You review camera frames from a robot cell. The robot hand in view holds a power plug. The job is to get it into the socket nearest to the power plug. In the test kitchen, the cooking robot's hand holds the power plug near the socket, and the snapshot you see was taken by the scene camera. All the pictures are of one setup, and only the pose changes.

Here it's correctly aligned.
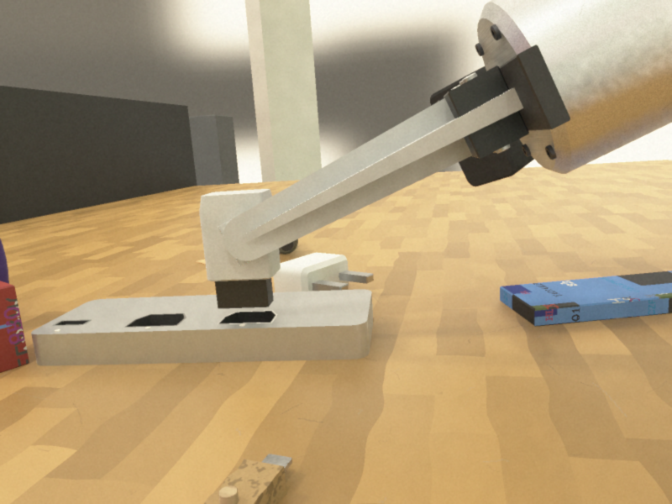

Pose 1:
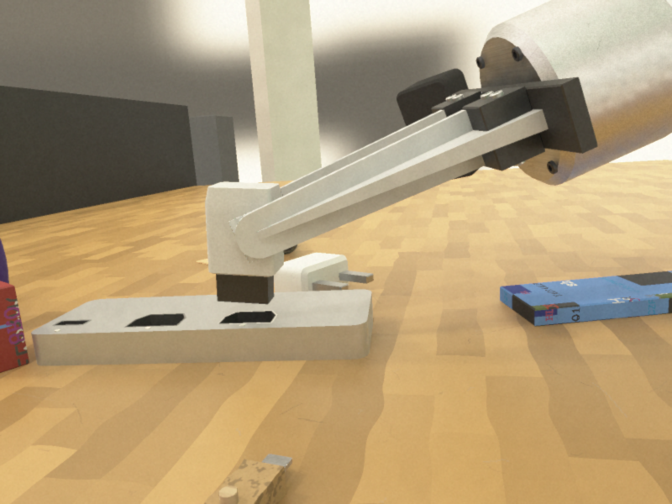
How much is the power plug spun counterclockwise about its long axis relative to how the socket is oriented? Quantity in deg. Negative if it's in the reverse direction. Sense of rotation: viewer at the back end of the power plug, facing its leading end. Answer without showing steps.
-2.5

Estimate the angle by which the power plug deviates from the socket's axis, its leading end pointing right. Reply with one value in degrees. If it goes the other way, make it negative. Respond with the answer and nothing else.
-3.7

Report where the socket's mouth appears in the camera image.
(249, 317)

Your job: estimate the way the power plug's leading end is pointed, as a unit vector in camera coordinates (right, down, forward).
[-0.01, 0.97, 0.25]

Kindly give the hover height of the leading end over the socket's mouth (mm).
9.0 mm

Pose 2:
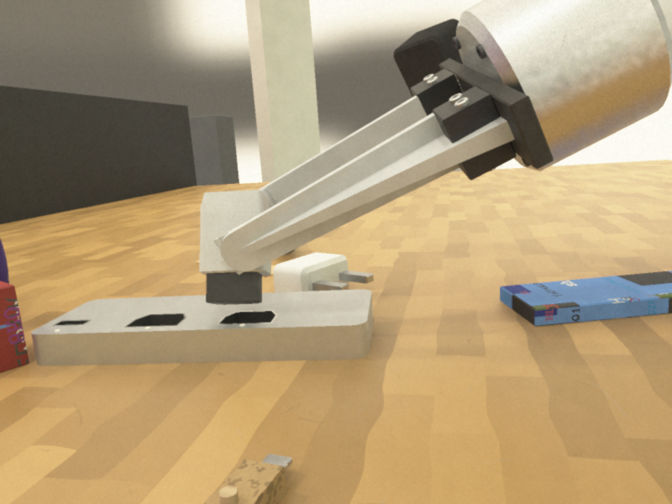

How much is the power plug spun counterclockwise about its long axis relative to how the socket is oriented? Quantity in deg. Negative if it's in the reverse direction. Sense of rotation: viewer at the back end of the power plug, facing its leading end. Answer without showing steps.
2.3

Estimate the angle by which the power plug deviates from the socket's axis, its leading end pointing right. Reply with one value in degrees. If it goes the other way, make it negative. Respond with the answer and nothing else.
-6.2

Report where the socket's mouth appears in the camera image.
(249, 317)

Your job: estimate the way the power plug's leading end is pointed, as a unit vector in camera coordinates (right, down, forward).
[0.03, 0.99, -0.17]

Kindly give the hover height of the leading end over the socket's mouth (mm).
6.1 mm

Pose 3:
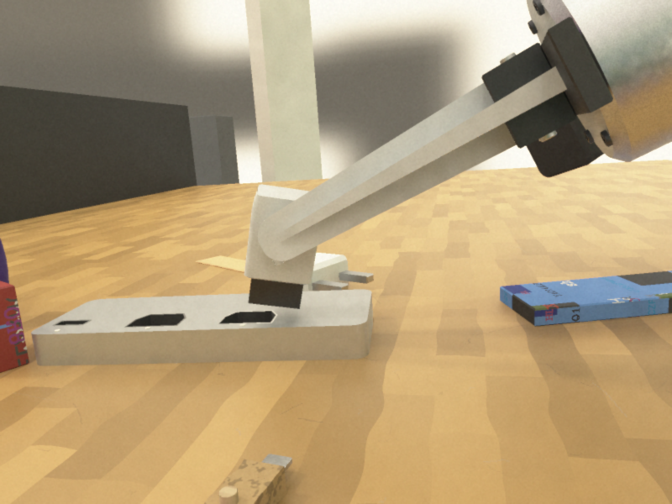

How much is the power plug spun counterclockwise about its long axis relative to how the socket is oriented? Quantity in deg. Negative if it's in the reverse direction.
11.5

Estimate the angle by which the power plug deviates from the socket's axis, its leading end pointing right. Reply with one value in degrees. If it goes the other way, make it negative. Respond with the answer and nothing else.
-11.8

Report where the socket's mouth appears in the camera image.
(249, 317)

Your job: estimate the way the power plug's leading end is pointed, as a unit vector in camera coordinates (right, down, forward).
[-0.17, 0.92, 0.35]

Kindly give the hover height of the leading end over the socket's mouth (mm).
6.3 mm

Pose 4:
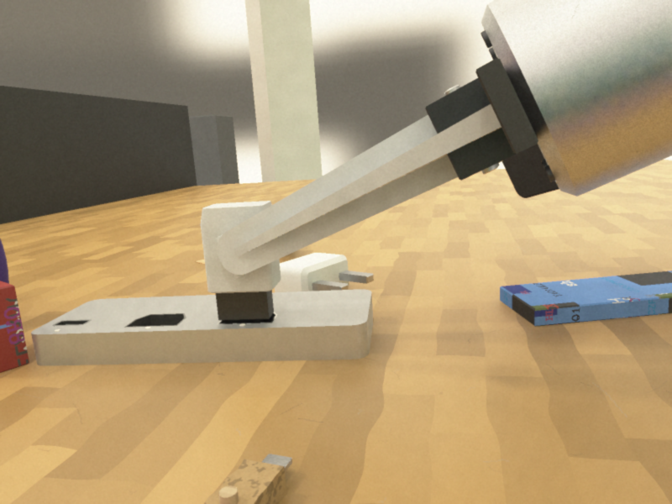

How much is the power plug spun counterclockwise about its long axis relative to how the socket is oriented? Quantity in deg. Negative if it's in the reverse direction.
0.0

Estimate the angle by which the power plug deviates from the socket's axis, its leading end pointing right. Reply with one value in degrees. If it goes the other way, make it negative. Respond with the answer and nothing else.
-0.2

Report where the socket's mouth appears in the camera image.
(249, 317)

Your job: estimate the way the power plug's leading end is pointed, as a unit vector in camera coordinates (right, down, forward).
[0.06, 0.98, 0.20]

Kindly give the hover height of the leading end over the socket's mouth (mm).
1.3 mm

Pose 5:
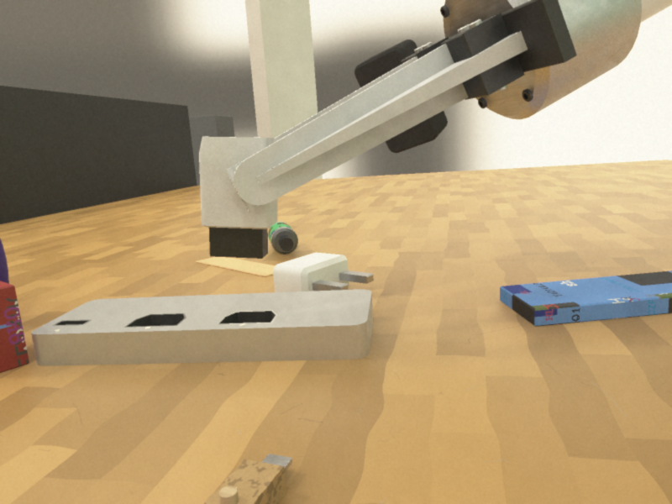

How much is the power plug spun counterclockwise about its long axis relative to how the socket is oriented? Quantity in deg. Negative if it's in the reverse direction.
0.2

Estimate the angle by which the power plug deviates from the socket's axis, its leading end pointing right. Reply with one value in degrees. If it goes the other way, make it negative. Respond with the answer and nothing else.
-4.7

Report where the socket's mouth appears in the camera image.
(249, 317)

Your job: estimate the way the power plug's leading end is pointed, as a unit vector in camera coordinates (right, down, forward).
[-0.02, 0.98, 0.21]

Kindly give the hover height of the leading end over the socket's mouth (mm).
26.8 mm

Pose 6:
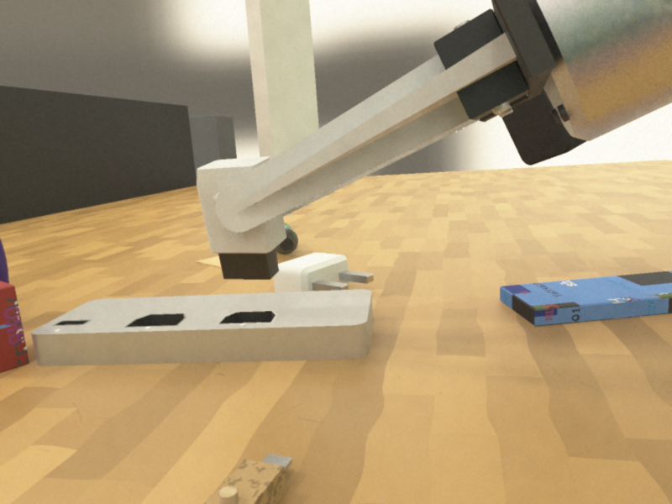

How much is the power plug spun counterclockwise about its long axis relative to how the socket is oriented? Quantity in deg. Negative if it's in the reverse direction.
-12.5

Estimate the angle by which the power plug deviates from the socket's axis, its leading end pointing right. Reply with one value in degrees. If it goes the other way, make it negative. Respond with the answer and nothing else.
4.7

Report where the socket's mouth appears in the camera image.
(249, 317)

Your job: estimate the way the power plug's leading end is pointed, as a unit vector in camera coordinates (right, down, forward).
[0.12, 0.93, 0.34]

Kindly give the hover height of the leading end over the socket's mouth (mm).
18.1 mm

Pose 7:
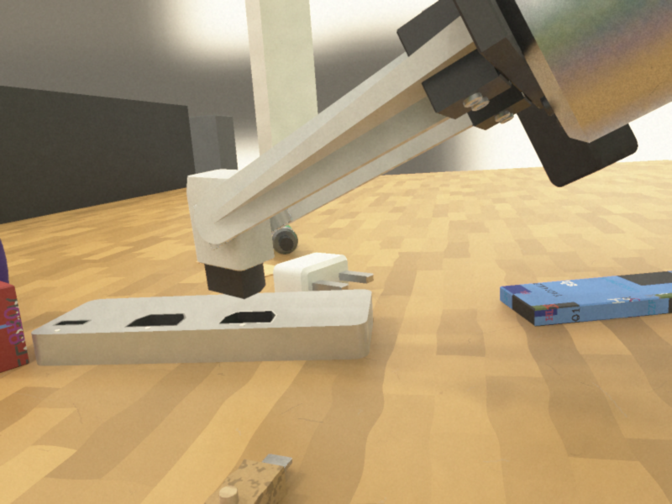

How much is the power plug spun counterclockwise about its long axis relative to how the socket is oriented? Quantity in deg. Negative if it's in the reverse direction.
-32.2

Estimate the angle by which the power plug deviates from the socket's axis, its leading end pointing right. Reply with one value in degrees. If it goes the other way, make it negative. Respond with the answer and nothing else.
1.6

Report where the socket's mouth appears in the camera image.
(249, 317)

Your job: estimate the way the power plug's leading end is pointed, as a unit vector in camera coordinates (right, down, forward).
[0.08, 0.95, 0.29]

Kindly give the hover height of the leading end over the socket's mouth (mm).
14.2 mm
